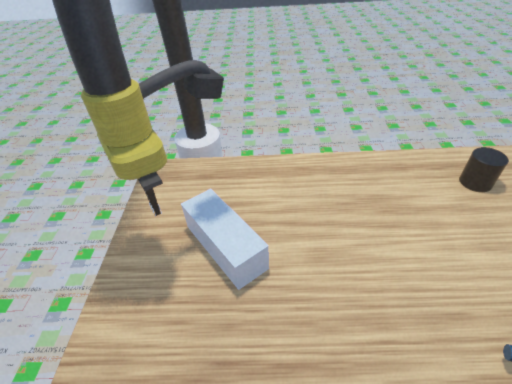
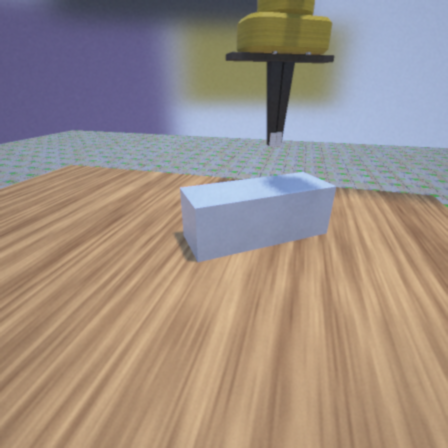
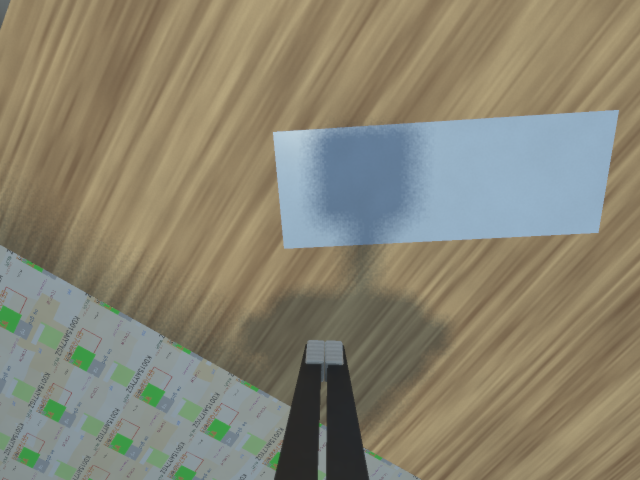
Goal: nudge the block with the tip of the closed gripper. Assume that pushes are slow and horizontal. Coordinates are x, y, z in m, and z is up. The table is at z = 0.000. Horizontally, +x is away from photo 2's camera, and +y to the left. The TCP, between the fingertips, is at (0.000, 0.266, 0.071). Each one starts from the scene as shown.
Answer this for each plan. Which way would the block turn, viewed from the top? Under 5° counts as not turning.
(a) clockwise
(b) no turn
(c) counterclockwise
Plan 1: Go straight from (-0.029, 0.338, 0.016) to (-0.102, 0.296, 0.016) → c
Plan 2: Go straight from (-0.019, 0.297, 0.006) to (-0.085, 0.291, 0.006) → b
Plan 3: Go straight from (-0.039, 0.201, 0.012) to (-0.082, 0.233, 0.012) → a
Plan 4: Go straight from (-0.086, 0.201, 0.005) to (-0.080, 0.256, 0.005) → c
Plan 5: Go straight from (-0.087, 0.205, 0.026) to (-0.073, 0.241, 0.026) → c
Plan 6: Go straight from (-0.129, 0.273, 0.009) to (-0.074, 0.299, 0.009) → a
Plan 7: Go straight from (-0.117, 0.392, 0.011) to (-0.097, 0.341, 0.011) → b
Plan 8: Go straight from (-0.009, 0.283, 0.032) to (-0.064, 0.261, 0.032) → a
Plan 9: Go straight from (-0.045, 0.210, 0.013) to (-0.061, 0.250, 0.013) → b
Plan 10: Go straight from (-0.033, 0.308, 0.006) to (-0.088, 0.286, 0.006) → b
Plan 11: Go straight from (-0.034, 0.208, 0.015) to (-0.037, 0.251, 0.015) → c
